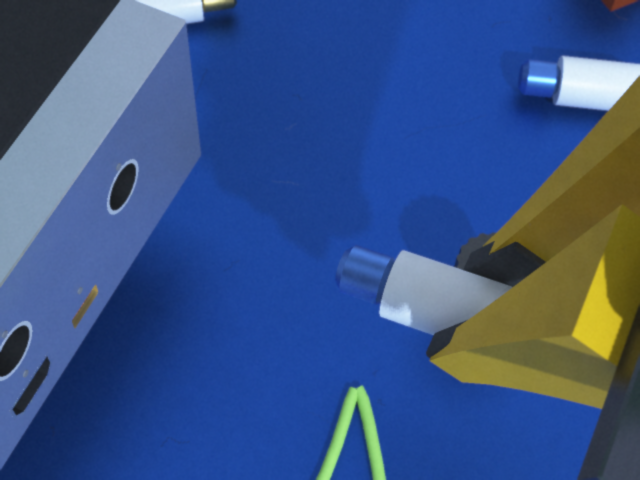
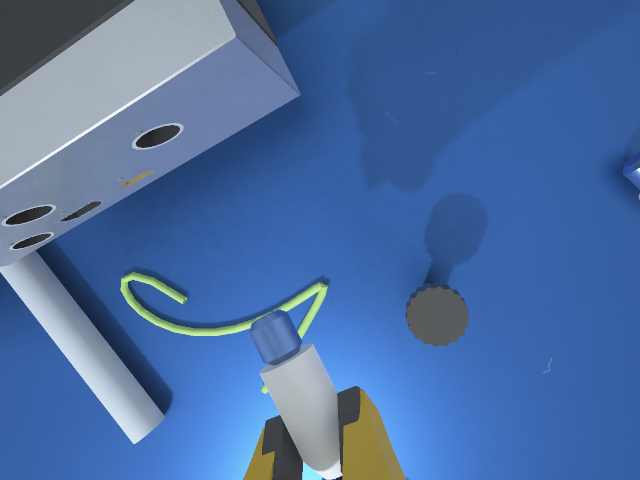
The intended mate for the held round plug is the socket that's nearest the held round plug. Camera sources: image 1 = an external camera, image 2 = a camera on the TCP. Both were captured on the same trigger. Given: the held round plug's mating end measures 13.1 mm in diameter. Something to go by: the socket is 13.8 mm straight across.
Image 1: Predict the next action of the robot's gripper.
Tilt the held round plug's back end 4° toward the bottom of the picture and 3° away from the viewer, pivoting on its tip. Move the held round plug 3 mm toward the bottom of the picture and 3 mm toward the viewer. Then push it straight in.
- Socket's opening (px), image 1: (122, 186)
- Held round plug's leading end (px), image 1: (342, 266)
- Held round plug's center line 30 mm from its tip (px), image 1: (451, 303)
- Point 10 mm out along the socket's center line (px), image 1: (155, 200)
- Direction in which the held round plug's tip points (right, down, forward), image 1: [-0.92, -0.31, 0.24]
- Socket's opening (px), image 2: (158, 136)
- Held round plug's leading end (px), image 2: (265, 316)
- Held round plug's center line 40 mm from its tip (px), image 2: (325, 436)
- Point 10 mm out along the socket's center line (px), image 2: (173, 166)
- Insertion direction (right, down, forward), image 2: [-0.45, -0.89, -0.03]
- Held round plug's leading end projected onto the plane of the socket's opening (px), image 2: (171, 130)
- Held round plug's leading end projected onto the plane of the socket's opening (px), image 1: (131, 177)
